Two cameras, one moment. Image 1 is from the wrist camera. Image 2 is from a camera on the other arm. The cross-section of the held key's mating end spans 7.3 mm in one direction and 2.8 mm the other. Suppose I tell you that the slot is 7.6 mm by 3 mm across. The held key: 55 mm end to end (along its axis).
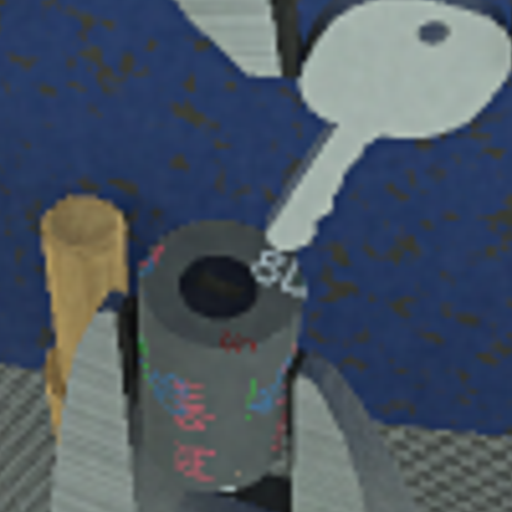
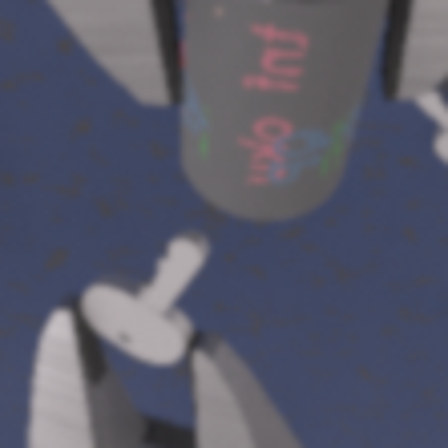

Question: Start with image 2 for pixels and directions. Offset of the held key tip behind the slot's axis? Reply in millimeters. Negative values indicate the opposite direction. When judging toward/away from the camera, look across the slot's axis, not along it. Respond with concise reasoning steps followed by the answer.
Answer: Image 2: tip at (194, 237), slot at (262, 157)
Image 1: tip at (281, 242), slot at (218, 286)
Let g be the gap along the axis, d the offset away from image 2's camera, and s the offset to the right in image 2
s ≈ -10.6 mm
In image 2 it looks 16.5 mm out along the axis: 0.58 g - 0.81 d - 0.05 s = 16.5
In image 1 it looks 7.2 mm out along the axis: 0.59 g + 0.77 d + 0.24 s = 7.2
Solving: g = 21.8 mm, d = -4.1 mm
So: -4.1
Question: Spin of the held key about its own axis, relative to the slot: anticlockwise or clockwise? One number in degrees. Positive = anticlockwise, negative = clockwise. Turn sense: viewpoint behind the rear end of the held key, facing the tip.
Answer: 25
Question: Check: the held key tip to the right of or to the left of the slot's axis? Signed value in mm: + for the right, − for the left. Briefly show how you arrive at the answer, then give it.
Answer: Tip at (194, 237), slot at (262, 157)
Gap along the axis ≈ 21.8 mm
Pushed straight in, it lands at (198, 171)
Its miss has a component of 63.2 px to the left
Scale that way ≈ 5.99 px/mm
Offset = 63.2 / 5.99 = 10.6 mm
So: -10.6
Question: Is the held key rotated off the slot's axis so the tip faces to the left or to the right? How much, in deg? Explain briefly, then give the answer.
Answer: Tip at (194, 237)
50 mm back along its center line: (127, 331)
If it were straight, that would be at (190, 346)
The difference has a component of 62.9 px to the left
At about 4.37 px/mm, that's 62.9 / 4.37 = 14.4 mm
Its rear end leans asin(14.4 / 50) = 17° that way, so its tip points to the right
So: Right, 17°
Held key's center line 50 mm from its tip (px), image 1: (431, 22)
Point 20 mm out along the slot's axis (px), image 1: (224, 209)
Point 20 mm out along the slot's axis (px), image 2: (253, 219)
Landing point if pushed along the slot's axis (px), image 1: (271, 325)
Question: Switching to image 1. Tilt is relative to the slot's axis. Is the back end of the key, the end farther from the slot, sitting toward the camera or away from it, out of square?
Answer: Toward the camera
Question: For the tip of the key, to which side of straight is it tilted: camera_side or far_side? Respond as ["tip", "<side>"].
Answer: ["tip", "far_side"]
